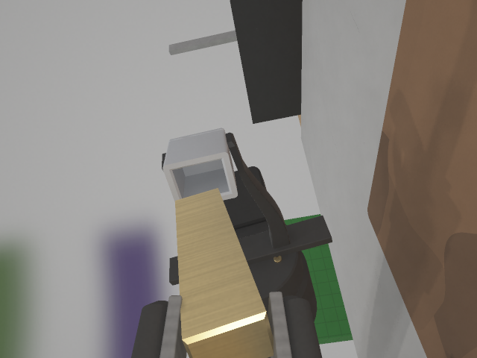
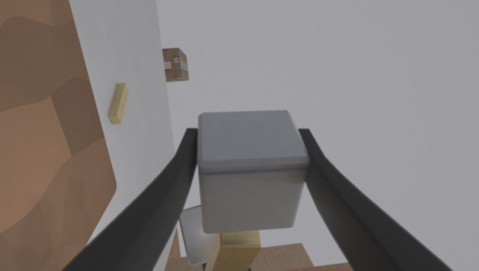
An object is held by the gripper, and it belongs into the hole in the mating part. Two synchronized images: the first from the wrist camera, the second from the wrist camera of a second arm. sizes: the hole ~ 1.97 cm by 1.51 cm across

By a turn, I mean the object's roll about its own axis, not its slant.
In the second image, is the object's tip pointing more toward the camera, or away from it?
toward
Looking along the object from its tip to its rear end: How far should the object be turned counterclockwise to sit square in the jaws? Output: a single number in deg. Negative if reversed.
+12
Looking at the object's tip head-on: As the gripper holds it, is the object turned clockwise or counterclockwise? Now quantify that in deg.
12° clockwise
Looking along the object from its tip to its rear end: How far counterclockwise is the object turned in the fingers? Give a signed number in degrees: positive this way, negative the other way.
-12
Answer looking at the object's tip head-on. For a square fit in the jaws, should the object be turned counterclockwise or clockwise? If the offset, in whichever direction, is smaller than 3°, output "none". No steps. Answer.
counterclockwise
